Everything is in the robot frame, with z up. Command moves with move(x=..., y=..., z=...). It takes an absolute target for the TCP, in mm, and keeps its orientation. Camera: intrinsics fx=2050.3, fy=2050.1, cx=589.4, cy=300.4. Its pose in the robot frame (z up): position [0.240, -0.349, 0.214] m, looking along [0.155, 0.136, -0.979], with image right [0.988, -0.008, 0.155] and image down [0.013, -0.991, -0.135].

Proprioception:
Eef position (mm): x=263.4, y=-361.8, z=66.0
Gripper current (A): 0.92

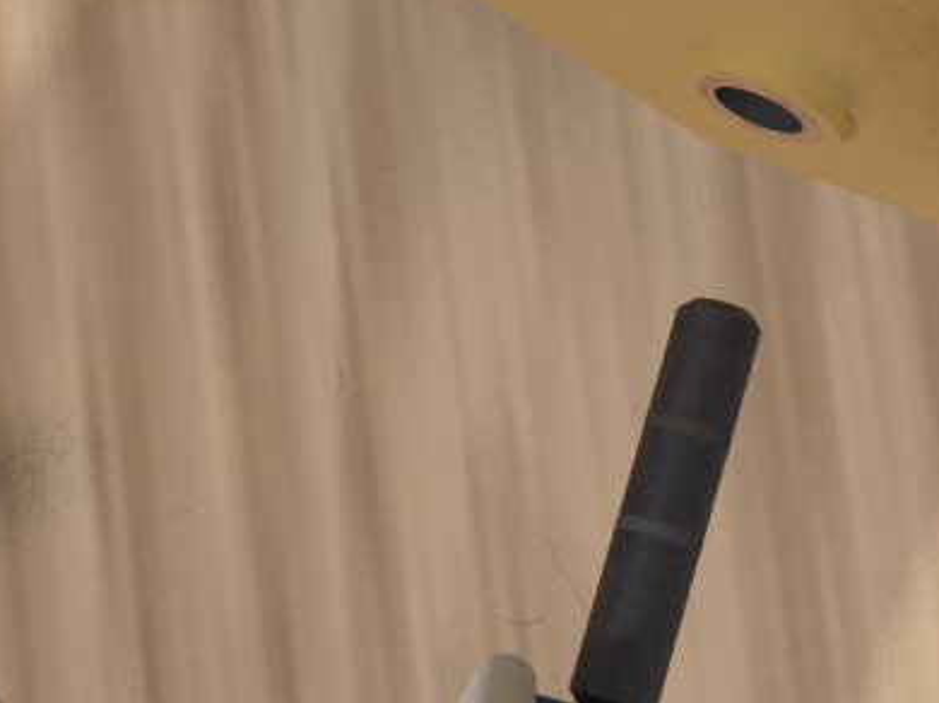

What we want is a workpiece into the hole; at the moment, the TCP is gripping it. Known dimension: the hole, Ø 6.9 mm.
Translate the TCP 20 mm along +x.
move(x=283.4, y=-361.8, z=66.0)
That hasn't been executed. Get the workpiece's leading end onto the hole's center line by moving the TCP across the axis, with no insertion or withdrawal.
move(x=259.6, y=-360.1, z=71.1)
